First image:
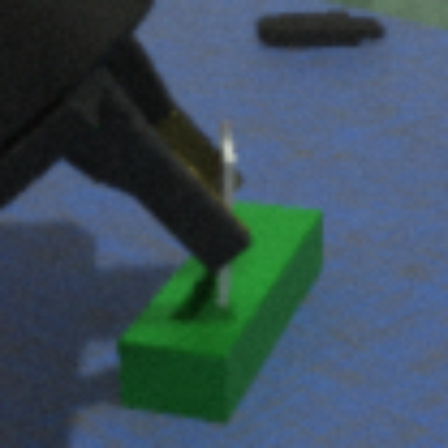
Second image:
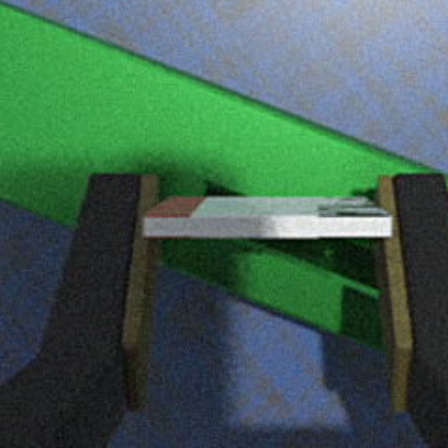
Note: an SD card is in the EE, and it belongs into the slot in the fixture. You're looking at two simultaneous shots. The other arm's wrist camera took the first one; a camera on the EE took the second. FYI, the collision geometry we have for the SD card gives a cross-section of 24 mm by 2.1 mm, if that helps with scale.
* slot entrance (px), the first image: [201, 291]
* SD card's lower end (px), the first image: [221, 281]
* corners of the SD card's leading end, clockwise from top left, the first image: [214, 257], [223, 257], [228, 306], [218, 306]
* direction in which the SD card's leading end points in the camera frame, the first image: [-0.02, 0.84, 0.54]
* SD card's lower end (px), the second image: [266, 205]
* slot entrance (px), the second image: [299, 241]
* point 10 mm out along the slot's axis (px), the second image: [302, 256]
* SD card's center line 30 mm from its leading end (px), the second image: [266, 224]
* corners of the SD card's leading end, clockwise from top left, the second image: [169, 197], [364, 197], [364, 214], [169, 214]
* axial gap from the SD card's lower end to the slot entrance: 0 mm
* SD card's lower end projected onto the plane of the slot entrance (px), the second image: [266, 205]
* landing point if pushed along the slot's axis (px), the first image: [221, 282]
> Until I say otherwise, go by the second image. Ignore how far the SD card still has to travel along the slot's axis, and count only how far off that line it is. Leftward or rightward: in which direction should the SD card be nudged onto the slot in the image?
Rightward
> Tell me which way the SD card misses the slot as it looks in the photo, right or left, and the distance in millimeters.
Left, 4 millimeters
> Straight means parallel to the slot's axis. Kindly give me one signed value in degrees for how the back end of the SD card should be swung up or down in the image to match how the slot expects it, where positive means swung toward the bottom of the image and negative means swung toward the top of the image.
+4°
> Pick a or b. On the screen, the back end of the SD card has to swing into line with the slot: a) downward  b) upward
a
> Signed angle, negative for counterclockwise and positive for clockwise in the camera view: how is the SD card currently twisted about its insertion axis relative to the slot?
-21°
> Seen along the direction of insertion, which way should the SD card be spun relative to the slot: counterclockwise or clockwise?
It should be spun clockwise.
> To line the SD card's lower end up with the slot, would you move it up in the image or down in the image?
down
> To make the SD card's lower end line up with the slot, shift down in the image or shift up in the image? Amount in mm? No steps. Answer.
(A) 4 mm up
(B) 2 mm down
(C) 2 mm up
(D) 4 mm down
D
